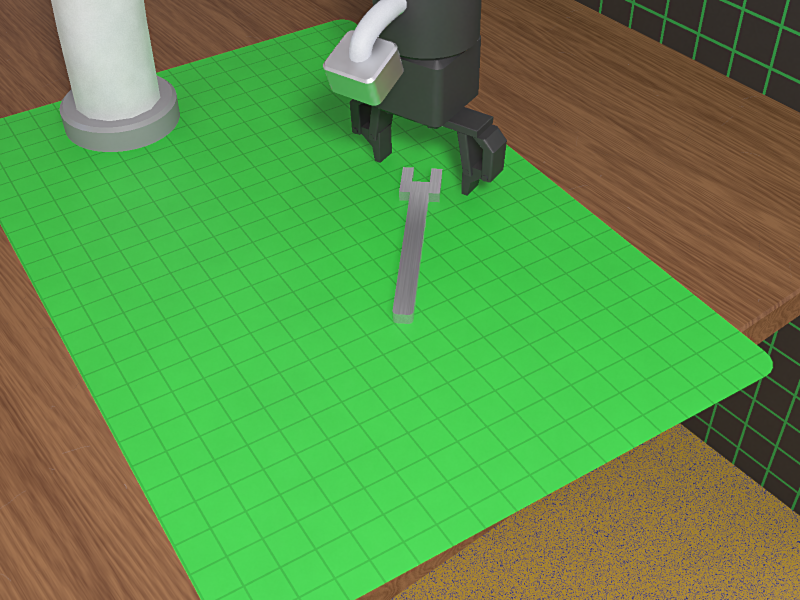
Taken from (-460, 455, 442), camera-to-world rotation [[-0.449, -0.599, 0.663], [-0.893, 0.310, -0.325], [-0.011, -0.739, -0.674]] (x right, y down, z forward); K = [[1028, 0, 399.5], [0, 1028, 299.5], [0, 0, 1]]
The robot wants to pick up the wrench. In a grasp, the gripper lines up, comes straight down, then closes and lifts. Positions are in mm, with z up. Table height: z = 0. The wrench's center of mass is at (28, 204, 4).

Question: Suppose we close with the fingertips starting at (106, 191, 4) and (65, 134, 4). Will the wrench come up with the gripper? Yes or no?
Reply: Yes
